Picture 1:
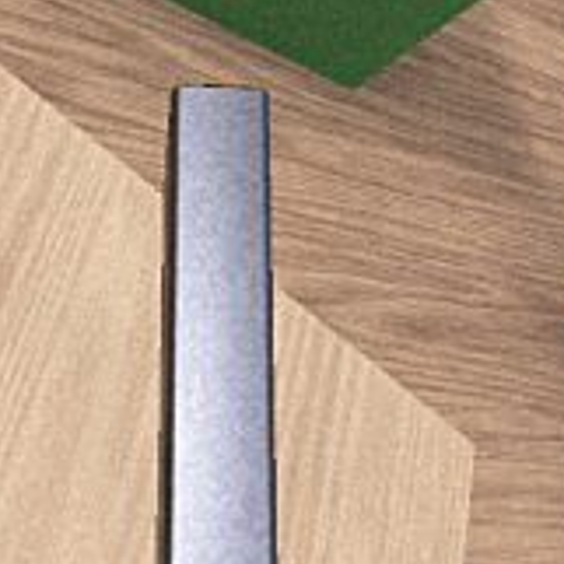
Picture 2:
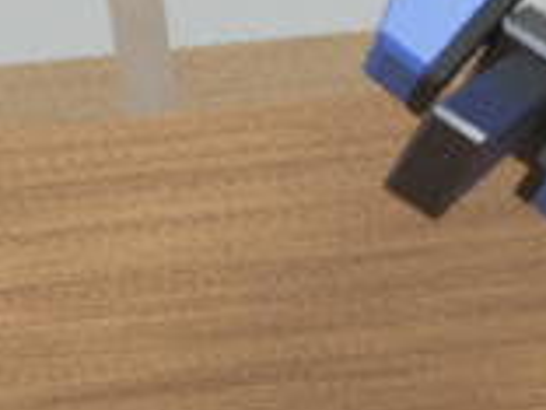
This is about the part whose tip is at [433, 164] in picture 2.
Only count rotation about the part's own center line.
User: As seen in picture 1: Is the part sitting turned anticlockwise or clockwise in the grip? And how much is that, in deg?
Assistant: clockwise, 5°
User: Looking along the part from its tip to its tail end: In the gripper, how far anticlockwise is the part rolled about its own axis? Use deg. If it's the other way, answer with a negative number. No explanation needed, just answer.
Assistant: 5
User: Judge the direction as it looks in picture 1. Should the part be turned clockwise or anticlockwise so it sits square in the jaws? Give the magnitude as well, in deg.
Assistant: anticlockwise, 5°
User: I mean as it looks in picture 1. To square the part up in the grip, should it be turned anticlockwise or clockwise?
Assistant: anticlockwise
